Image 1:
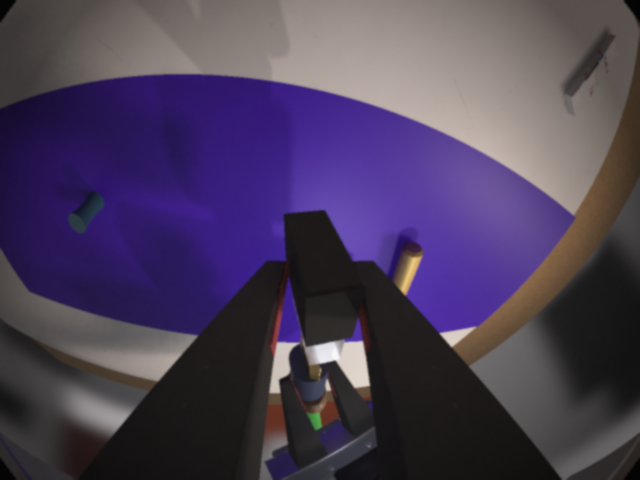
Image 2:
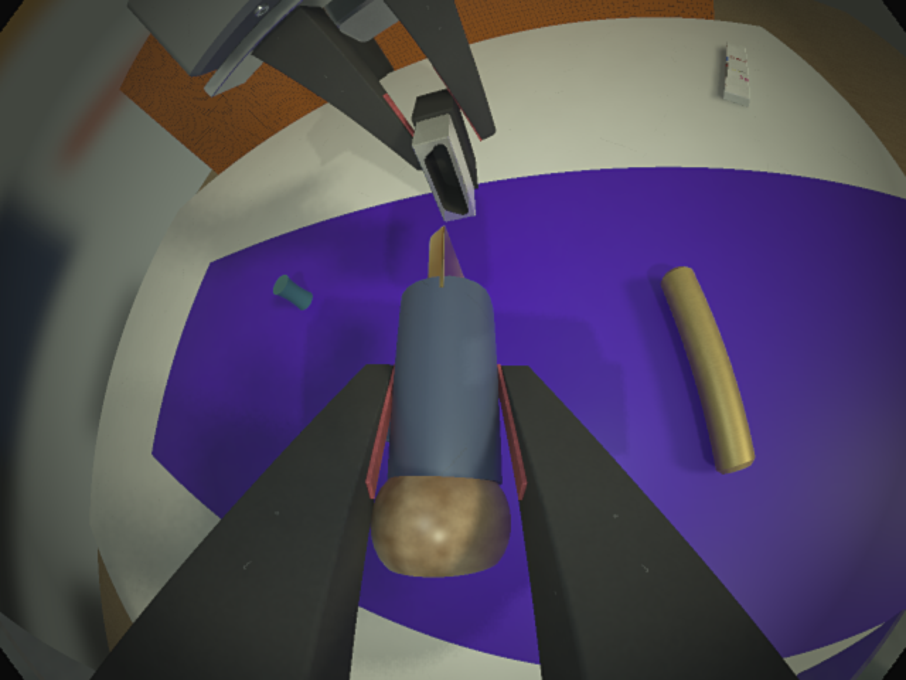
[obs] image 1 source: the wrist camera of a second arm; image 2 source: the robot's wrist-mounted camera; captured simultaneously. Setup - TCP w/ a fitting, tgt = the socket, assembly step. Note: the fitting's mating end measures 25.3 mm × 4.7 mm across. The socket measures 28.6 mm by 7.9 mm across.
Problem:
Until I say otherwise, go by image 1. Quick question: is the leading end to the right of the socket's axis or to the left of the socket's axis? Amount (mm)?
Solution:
left, 1.8 mm
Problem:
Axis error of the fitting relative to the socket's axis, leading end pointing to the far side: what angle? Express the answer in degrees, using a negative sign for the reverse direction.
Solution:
0
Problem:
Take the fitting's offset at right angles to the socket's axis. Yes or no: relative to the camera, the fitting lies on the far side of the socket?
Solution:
Yes
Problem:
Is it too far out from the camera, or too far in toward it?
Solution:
Too far out from the camera, 4.9 mm.
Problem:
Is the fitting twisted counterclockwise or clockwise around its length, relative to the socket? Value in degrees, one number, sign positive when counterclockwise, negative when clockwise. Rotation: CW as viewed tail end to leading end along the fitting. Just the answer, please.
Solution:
-2
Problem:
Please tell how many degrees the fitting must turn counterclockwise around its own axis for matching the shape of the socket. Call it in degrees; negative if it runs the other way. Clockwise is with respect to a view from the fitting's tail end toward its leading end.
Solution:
+2
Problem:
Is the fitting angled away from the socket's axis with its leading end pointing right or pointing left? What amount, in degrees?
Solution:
0 degrees
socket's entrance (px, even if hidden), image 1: (313, 326)
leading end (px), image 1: (308, 348)
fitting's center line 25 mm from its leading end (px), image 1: (308, 367)
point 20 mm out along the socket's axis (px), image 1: (312, 350)
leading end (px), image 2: (448, 259)
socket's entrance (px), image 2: (446, 183)
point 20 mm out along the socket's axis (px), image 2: (445, 225)
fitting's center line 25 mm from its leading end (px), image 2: (447, 342)
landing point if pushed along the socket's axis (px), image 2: (449, 196)
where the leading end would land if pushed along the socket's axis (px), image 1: (309, 316)
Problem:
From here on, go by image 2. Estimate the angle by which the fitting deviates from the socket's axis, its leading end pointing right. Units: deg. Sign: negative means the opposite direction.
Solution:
0
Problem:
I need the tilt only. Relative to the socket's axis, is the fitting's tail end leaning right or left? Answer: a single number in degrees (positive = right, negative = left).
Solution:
0
